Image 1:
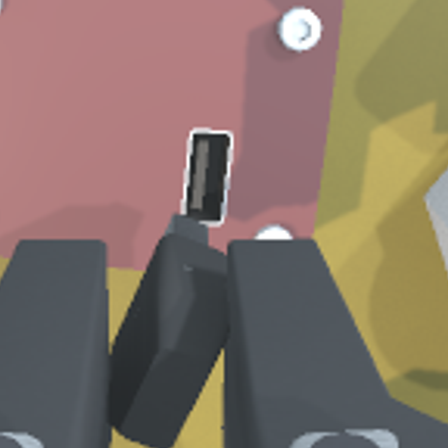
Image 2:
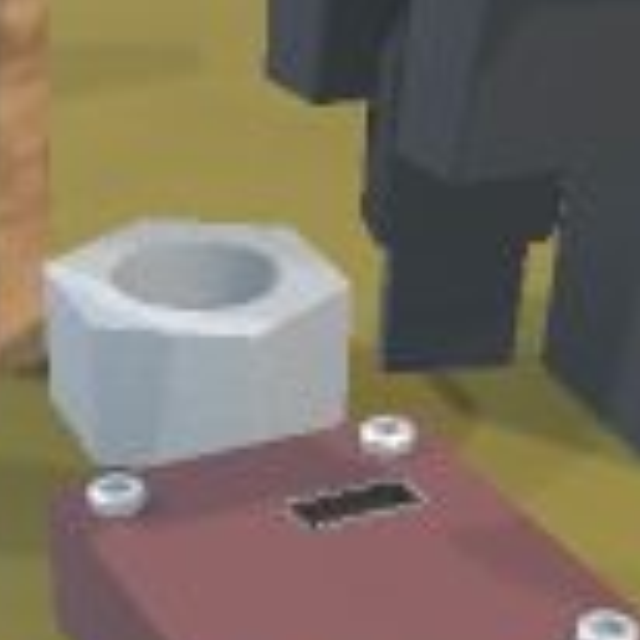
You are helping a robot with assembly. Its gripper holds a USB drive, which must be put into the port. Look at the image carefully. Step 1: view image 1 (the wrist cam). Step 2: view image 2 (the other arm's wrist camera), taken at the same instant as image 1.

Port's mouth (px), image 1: (207, 178)
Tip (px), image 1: (172, 260)
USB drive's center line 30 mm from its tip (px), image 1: (165, 387)
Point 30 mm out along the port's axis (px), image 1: (220, 269)
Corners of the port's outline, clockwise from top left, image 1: (192, 131), (230, 134), (220, 223), (183, 220)
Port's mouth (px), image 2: (355, 503)
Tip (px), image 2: (443, 360)
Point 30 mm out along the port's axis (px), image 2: (374, 186)
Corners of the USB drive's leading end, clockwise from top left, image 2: (374, 352), (501, 345), (512, 368), (383, 374)
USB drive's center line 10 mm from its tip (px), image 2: (454, 251)
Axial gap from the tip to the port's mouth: 15.2 mm
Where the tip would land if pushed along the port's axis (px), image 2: (429, 511)
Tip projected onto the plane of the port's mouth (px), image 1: (170, 216)
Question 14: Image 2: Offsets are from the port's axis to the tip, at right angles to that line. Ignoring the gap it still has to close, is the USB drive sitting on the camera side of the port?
Yes
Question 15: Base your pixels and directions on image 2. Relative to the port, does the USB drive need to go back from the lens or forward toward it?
Back from the lens, 0.8 mm.
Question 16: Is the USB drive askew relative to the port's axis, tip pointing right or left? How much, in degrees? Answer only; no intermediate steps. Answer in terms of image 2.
Left, 1°
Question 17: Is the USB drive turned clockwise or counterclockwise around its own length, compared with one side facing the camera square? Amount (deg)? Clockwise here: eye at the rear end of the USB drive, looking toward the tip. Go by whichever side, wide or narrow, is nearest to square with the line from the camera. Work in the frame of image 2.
Counterclockwise, 15°
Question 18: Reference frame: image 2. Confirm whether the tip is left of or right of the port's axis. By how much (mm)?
Right, 7.2 mm
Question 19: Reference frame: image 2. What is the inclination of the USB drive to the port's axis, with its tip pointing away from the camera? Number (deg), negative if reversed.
2
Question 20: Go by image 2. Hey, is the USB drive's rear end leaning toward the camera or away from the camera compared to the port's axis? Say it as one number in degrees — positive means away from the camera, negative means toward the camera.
-2
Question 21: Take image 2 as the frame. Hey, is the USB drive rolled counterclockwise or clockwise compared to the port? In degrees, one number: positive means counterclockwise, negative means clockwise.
-17
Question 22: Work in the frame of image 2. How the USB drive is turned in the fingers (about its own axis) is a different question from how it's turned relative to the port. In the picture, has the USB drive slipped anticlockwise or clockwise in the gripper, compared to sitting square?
clockwise
